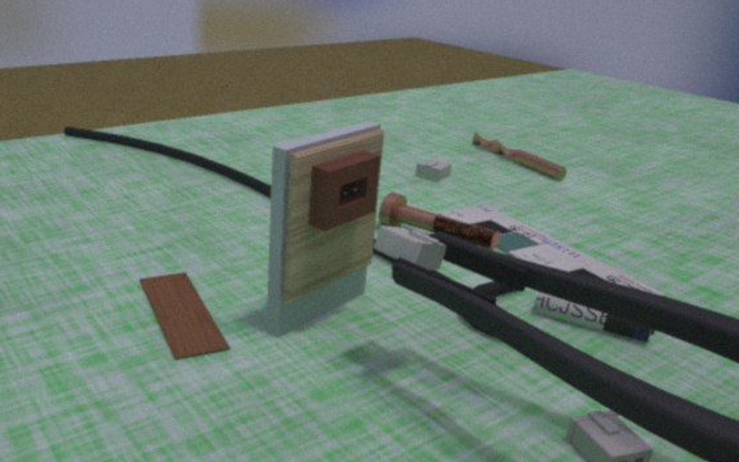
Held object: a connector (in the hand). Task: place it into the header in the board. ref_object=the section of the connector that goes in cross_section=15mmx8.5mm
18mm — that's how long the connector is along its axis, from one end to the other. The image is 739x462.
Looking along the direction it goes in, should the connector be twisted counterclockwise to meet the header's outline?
Yes.
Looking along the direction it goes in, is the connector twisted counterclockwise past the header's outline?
No.
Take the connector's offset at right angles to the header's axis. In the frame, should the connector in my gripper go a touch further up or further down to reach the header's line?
up
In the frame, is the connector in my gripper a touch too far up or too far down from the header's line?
down
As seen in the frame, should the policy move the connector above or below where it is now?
Above
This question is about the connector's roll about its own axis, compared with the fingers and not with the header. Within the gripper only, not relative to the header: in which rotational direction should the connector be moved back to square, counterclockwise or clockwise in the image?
Counterclockwise
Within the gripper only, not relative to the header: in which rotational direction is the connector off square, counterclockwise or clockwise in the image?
Clockwise
